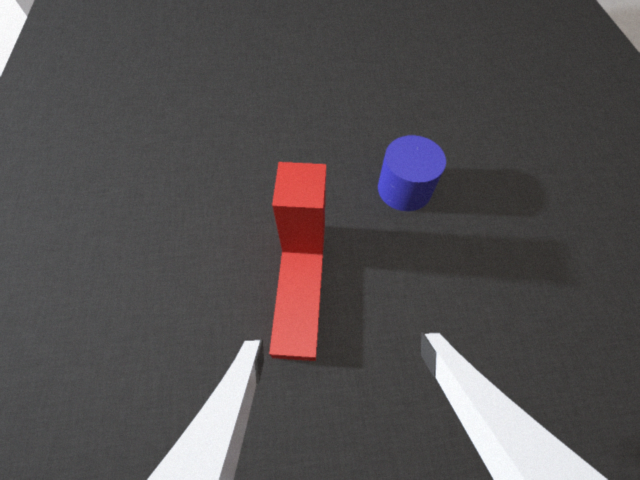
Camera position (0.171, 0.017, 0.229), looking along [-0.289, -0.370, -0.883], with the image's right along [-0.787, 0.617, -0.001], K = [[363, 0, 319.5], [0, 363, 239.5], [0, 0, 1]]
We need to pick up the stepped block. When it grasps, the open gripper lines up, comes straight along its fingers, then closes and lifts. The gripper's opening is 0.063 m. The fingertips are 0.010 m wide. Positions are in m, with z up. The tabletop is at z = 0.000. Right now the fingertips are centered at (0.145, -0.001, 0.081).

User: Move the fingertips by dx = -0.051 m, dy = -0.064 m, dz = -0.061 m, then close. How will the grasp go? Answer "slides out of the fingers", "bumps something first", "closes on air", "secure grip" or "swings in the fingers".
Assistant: bumps something first

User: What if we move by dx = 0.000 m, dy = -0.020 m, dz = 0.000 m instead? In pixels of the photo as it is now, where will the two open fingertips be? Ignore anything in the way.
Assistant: (236, 310) and (386, 304)

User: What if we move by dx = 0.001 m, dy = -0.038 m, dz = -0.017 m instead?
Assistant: (222, 294) and (353, 289)

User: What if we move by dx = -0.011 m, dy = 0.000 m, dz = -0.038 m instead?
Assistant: (292, 351) and (417, 346)

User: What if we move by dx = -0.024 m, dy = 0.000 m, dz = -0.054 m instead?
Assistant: (314, 341) and (428, 337)

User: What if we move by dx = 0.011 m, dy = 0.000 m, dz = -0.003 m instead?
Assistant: (241, 368) and (400, 362)

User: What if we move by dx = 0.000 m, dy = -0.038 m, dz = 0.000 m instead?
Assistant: (214, 279) and (358, 274)

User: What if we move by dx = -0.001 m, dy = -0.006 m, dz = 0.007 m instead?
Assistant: (253, 332) and (415, 326)

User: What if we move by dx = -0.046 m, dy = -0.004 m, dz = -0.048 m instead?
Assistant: (340, 308) and (453, 303)
